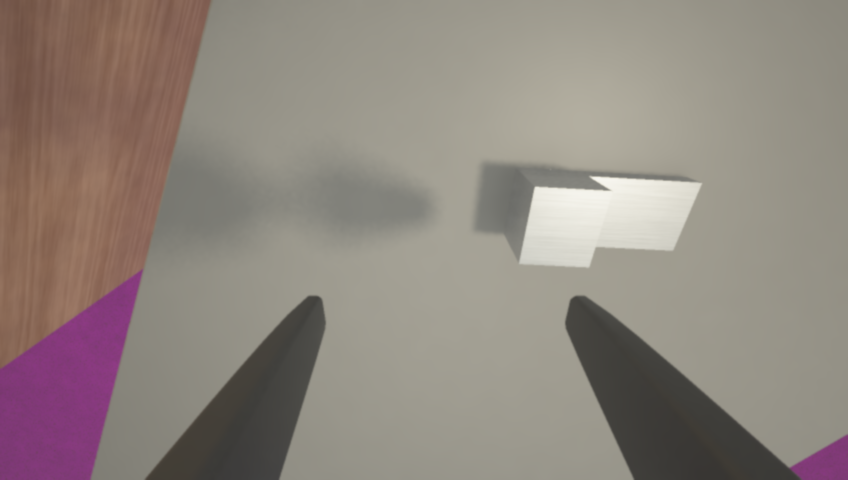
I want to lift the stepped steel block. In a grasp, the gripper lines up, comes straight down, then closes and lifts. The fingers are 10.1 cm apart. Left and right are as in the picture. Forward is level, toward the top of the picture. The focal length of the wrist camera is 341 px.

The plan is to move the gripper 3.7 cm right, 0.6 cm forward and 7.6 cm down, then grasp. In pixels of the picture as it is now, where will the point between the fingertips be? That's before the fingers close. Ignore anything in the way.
(499, 224)

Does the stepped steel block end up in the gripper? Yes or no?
No
